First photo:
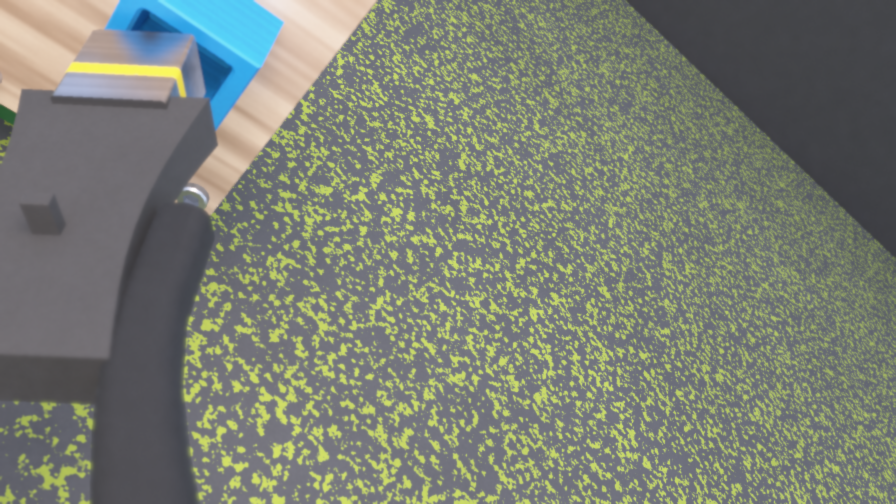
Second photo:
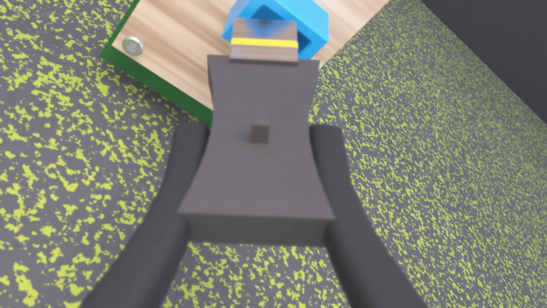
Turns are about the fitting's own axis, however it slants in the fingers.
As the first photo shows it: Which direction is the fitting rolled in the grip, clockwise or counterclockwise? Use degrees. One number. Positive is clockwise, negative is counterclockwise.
1

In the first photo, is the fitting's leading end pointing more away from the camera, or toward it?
Away
